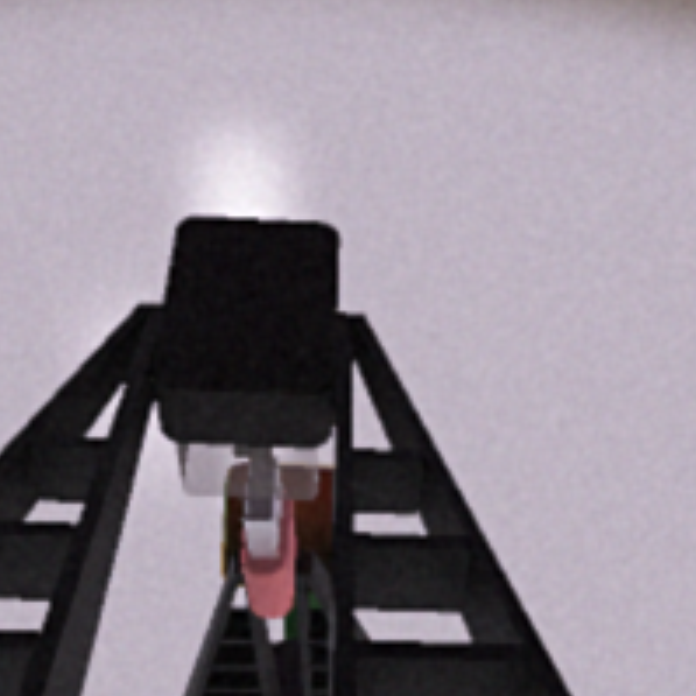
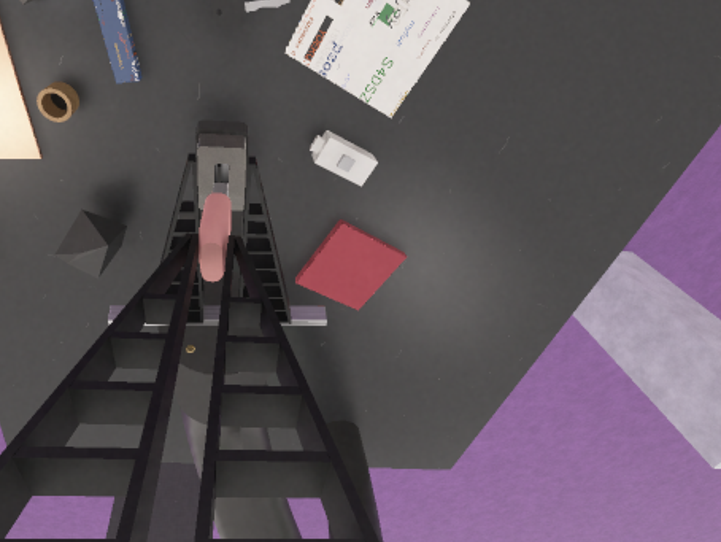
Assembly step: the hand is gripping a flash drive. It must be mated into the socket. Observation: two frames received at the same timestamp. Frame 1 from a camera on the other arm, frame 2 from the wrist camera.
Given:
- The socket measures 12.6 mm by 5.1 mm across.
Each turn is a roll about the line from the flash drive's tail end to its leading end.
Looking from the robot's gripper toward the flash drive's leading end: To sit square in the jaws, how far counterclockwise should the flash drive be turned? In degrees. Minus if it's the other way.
0.0
